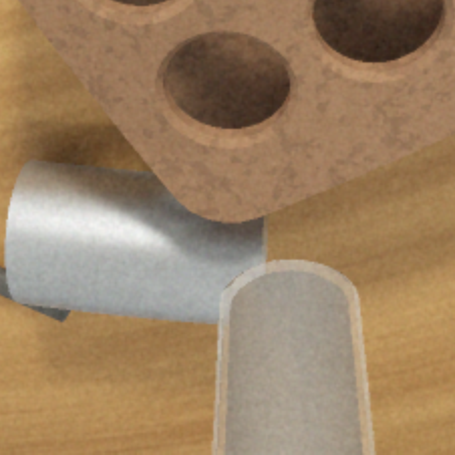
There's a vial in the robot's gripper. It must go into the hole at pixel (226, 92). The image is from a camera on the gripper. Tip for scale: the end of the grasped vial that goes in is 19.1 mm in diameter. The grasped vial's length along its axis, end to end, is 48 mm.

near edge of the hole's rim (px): (228, 38)
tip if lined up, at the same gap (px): (209, 232)
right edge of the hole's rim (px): (290, 96)
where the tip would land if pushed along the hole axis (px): (291, 157)
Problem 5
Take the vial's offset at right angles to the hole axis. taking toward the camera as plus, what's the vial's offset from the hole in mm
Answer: -12.6 mm
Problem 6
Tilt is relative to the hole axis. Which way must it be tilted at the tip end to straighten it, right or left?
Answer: right
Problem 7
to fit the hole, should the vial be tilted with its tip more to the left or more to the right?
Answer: right
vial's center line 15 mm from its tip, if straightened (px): (288, 386)
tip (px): (289, 300)
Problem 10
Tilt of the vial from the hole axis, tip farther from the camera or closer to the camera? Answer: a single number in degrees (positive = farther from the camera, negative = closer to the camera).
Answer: -1
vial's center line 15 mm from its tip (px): (291, 387)
